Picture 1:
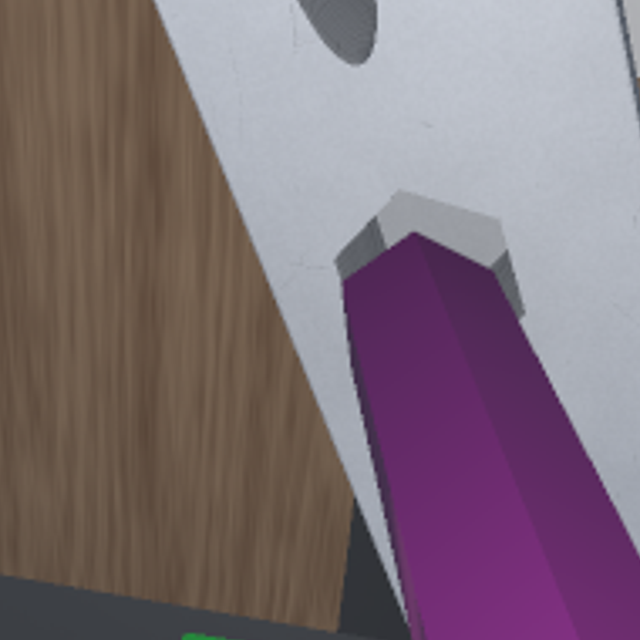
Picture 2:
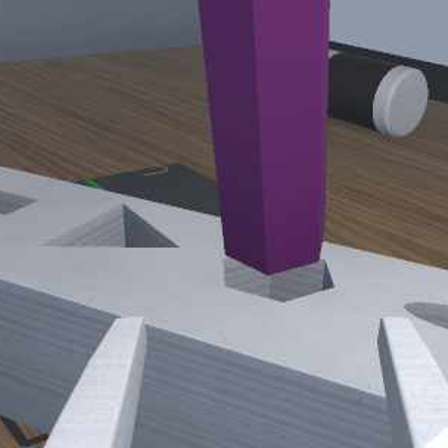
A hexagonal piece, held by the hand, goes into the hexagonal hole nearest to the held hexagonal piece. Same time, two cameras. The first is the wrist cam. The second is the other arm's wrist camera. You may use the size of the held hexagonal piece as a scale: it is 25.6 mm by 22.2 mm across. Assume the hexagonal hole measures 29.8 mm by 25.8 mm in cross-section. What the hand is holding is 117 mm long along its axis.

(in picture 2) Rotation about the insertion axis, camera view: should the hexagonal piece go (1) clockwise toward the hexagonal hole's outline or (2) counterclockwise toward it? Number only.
2
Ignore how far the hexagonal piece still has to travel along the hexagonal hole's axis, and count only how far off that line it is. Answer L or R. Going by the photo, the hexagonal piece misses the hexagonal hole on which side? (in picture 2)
L
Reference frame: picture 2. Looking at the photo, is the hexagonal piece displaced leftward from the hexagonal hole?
Yes
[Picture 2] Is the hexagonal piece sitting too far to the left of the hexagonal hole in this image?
Yes
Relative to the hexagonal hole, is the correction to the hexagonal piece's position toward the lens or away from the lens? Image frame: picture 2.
Toward the lens
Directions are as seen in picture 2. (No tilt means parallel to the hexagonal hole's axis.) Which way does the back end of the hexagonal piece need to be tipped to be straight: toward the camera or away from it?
The back end needs to be tipped away from the camera.
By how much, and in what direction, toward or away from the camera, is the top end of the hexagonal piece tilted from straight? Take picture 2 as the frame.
12° toward the camera
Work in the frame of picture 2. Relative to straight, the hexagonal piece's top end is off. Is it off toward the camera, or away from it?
toward
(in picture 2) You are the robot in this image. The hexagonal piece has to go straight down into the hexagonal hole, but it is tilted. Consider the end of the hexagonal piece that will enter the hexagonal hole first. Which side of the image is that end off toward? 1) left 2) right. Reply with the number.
2
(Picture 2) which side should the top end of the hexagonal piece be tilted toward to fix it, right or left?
right
